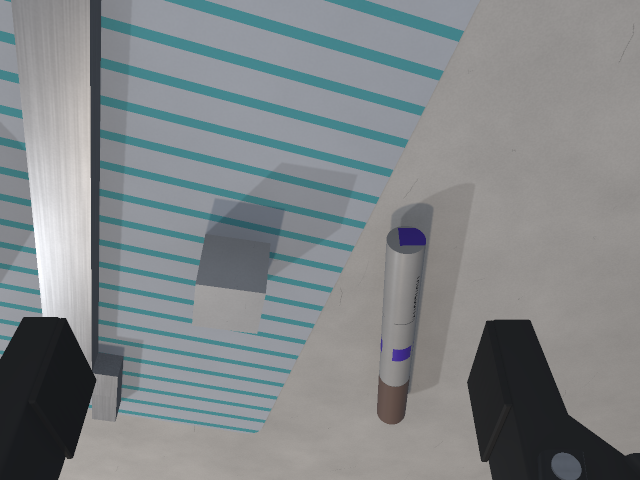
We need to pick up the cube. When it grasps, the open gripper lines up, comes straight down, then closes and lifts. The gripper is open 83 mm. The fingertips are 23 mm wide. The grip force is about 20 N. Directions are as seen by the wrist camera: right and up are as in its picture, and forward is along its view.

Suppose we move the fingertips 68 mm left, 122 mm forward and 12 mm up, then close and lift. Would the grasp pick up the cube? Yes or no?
No
